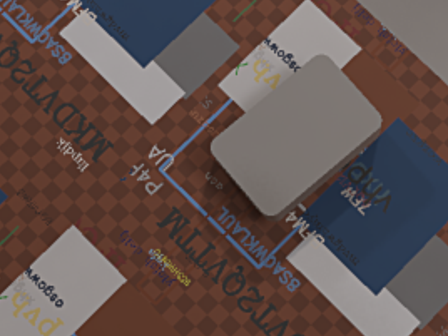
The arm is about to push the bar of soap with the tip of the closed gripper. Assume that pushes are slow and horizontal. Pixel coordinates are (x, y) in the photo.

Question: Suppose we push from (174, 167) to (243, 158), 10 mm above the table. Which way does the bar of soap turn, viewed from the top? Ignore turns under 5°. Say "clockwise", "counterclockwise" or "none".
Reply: none
